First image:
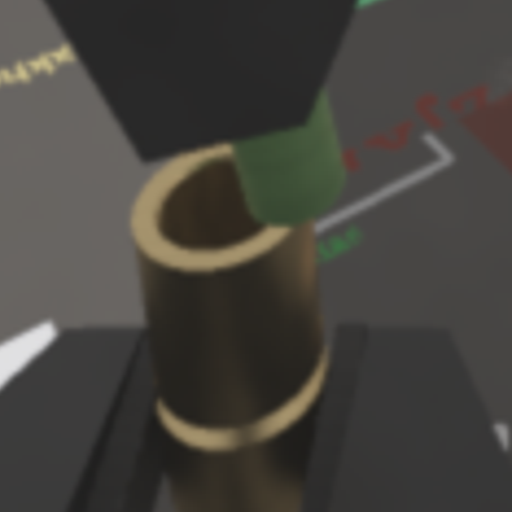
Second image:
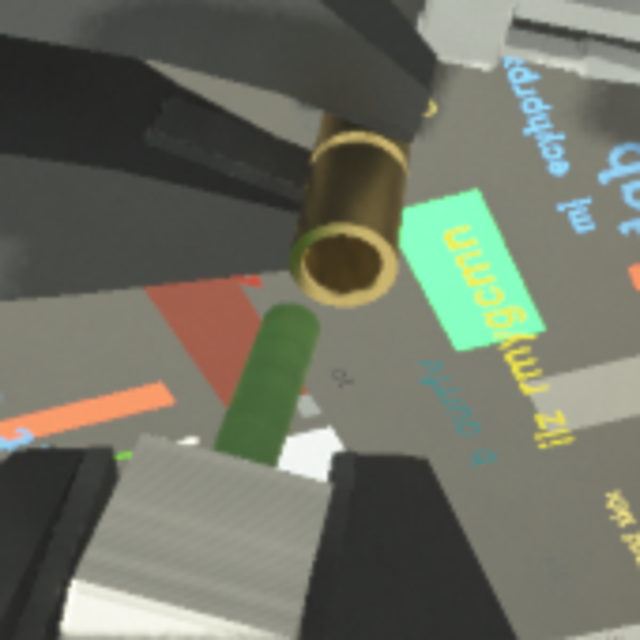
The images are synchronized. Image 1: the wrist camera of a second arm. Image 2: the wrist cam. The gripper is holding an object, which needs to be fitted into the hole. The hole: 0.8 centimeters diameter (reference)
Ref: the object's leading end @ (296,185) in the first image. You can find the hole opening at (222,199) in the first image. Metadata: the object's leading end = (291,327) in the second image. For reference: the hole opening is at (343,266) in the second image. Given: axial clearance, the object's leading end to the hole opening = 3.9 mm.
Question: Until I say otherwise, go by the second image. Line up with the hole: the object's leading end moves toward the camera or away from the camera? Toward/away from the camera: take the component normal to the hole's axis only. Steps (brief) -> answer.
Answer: The second image: leading end at (291,327), hole at (343,266)
The first image: leading end at (296,185), hole at (222,199)
Let g be the gap along the axis, d the offset away from the second image's camera, and s the offset to the right in the second image
s ≈ -4.0 mm
In the second image it looks 6.4 mm out along the axis: 0.71 g + 0.71 d + 0.02 s = 6.4
In the first image it looks 4.4 mm across the axis (right is positive): 0.98 d + 0.17 s = 4.4
Solving: g = 3.9 mm, d = 5.2 mm
Final answer: Toward

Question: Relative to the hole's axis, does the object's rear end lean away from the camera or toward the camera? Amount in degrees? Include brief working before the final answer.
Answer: Leading end at (291,327)
30 mm back along its center line: (194,600)
If it were straight, that would be at (225,637)
The difference has a component of 29.2 px toward the camera
At about 8.37 px/mm, that's 29.2 / 8.37 = 3.5 mm
Its rear end leans asin(3.5 / 30) = 7° that way, so its leading end points away from the camera
Final answer: Toward, 7 degrees

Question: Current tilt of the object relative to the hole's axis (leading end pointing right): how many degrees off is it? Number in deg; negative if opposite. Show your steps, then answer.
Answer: Leading end at (291,327)
30 mm back along its center line: (194,600)
If it were straight, that would be at (225,637)
The difference has a component of 37.9 px left
At about 13.13 px/mm, that's 37.9 / 13.13 = 2.9 mm
Its rear end leans asin(2.9 / 30) = 6° that way, so its leading end points right
Final answer: 6

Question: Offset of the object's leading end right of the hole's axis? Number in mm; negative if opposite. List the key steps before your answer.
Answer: Leading end at (291,327), hole at (343,266)
Gap along the axis ≈ 3.9 mm
Pushed straight in, it lands at (297,297)
Its miss has a component of 39.0 px left
Scale that way ≈ 9.68 px/mm
Offset = 39.0 / 9.68 = 4.0 mm
Final answer: -4.0

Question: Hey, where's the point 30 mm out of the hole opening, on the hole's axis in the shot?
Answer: (294,550)

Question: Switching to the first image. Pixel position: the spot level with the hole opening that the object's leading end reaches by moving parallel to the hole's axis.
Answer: (301,236)

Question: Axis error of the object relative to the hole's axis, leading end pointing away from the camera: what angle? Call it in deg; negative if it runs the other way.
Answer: 5
